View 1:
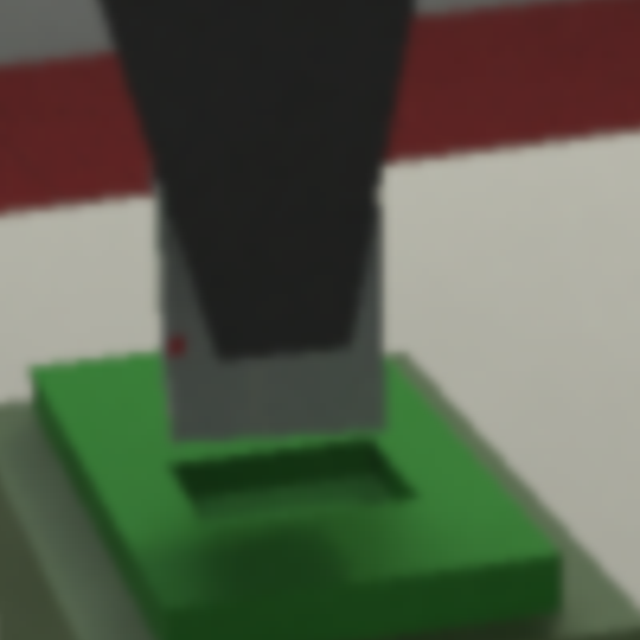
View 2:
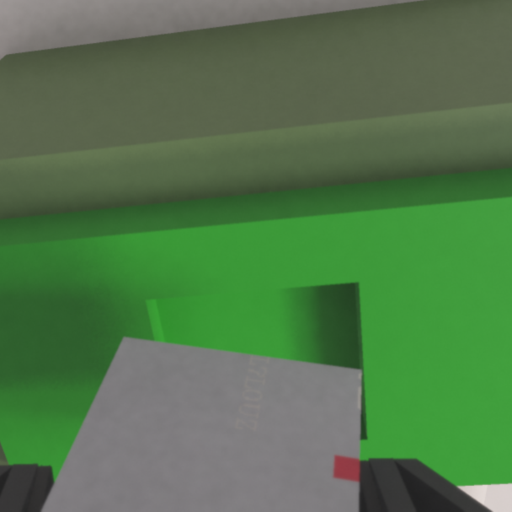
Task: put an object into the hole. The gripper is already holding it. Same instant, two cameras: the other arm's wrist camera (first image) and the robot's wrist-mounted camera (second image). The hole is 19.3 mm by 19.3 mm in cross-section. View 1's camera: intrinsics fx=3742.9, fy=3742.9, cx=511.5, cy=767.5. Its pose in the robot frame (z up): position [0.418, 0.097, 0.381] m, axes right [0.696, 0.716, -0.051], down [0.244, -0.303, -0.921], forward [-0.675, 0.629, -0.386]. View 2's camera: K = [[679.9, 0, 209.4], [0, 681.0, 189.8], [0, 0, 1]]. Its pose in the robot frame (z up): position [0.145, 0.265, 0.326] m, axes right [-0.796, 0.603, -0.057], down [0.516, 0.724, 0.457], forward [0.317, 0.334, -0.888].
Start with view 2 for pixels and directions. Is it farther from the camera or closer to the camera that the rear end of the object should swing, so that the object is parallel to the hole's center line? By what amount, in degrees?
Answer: 2° closer
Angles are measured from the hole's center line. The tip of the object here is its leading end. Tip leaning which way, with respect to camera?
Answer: Toward the camera.
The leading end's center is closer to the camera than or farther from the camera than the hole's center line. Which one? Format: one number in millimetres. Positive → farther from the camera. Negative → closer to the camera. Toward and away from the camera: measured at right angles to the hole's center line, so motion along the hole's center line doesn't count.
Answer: -1
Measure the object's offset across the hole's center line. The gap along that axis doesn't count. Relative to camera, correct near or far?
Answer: Far
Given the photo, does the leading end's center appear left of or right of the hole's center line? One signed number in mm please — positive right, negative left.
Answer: -2
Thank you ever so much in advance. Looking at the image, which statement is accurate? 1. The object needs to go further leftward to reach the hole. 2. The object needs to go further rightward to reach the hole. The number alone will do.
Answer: 2
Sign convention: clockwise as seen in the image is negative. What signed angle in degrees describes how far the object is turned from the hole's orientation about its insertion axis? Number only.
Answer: -8
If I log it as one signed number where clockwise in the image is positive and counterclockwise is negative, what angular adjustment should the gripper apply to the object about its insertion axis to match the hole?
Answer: -8°
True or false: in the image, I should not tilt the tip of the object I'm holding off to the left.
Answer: False
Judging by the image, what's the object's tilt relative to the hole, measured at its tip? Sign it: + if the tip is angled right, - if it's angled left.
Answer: 9°
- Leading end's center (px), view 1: (271, 391)
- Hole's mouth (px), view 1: (290, 481)
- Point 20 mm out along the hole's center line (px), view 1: (274, 264)
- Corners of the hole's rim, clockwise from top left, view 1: (165, 463), (371, 437), (421, 498), (205, 528)
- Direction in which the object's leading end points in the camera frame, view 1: [0.00, 0.86, 0.52]
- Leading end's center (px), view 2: (237, 437)
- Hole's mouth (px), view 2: (261, 373)
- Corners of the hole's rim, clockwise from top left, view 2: (145, 300), (359, 282), (367, 439), (179, 450)
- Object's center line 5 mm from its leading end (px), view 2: (226, 487)
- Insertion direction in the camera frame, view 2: [0.06, -0.46, 0.89]
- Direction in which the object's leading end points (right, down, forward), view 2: [0.21, -0.48, 0.85]
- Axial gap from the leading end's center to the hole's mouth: 9 mm
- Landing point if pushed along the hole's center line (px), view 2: (239, 362)
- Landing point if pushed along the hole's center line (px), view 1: (279, 489)
